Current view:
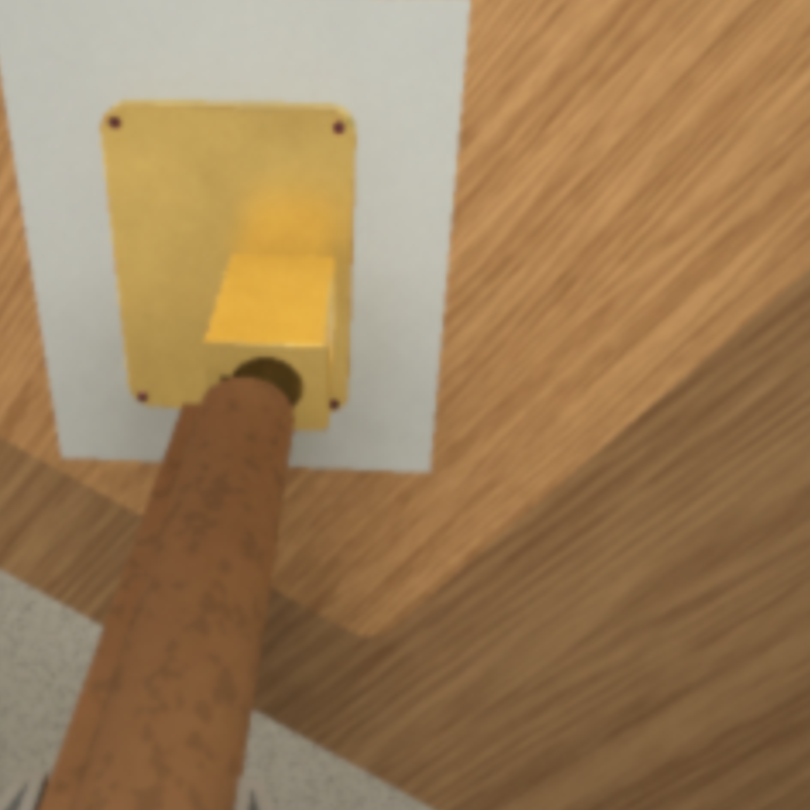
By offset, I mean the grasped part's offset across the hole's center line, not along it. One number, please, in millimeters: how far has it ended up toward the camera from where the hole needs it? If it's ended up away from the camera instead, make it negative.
+42.7 mm

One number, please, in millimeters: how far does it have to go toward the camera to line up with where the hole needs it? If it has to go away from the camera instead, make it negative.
-42.7 mm

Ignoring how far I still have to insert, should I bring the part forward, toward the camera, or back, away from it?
I should bring it back.
